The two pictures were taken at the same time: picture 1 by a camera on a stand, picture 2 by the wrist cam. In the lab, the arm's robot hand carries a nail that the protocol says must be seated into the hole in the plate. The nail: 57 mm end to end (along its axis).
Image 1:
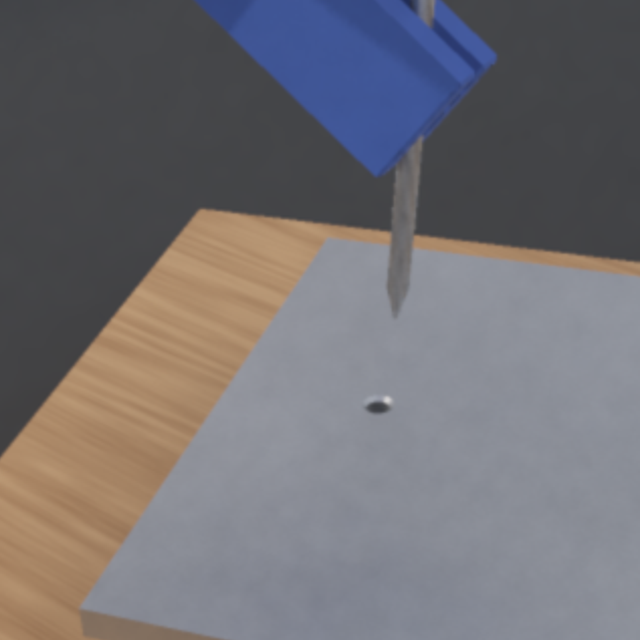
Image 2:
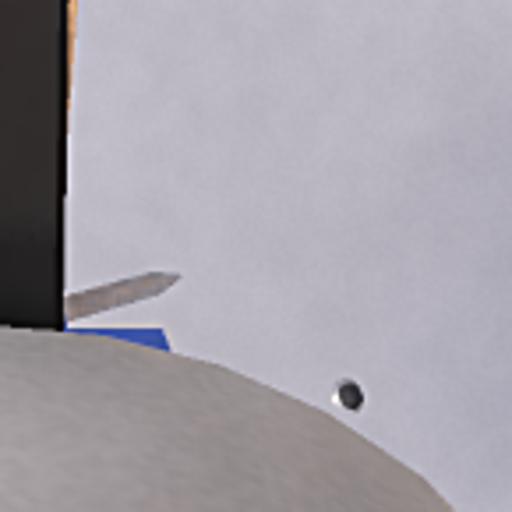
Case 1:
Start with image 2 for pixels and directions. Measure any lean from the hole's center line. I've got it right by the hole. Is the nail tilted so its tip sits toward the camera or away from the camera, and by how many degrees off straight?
Tip toward the camera, 5.3°

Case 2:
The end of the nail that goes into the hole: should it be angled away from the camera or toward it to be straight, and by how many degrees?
Away from the camera, 5.3°

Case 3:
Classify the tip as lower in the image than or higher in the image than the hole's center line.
higher

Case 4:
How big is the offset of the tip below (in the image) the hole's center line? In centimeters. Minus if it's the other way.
-2.0

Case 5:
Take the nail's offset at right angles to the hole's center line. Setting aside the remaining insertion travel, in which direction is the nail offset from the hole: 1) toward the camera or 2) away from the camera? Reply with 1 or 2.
2

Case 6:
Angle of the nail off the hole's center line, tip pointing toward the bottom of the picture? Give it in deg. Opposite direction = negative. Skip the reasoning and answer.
-7.3

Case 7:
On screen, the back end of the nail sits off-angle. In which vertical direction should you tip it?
Up

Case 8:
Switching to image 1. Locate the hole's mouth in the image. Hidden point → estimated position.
(378, 404)

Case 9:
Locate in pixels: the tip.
(395, 318)

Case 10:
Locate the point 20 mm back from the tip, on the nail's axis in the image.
(406, 192)

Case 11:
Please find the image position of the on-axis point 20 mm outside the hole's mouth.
(376, 303)

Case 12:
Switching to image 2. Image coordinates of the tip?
(180, 276)

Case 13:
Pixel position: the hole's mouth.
(347, 396)

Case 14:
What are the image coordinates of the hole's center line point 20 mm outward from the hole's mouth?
(263, 415)

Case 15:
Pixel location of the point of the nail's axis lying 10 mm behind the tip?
(127, 291)

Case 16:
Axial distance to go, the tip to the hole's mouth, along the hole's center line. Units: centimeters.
2.9 cm

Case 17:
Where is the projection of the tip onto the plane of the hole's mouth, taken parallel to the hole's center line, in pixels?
(309, 264)

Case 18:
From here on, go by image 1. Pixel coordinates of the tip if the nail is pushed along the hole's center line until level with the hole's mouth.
(396, 475)
